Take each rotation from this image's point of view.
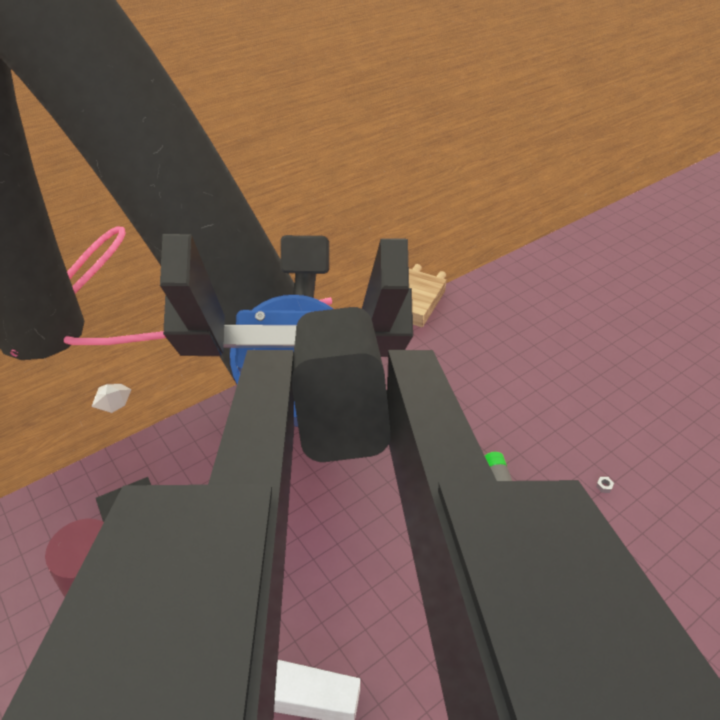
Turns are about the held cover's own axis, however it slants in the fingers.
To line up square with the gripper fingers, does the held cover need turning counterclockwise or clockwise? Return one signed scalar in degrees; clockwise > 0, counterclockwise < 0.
7
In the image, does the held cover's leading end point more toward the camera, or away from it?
Away
